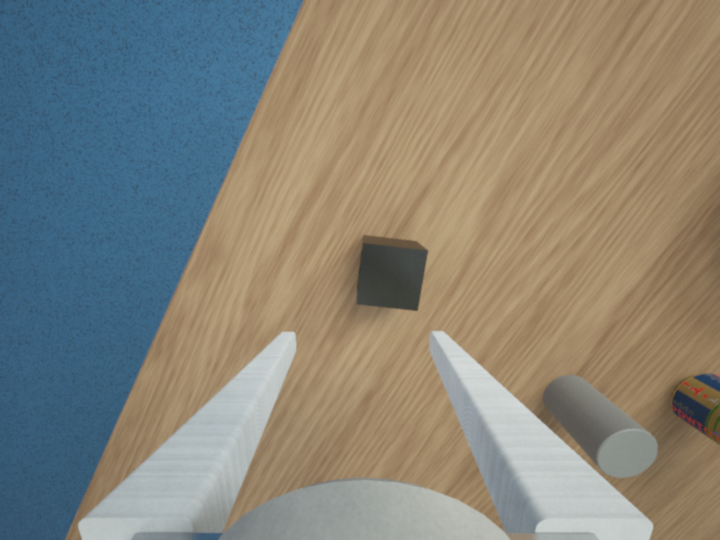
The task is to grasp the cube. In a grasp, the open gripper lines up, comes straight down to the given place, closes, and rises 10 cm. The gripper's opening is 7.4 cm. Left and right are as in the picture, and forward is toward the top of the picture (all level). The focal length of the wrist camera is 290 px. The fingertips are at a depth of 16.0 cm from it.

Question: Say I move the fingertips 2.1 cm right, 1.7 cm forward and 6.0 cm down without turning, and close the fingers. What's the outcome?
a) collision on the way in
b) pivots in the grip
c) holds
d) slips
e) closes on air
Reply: c

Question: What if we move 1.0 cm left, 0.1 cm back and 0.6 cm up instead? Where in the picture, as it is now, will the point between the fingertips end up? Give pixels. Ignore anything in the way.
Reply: [343, 347]

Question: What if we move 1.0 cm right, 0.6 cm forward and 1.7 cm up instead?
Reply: [383, 347]

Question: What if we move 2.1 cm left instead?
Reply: [323, 340]

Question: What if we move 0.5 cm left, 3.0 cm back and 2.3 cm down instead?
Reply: [355, 364]
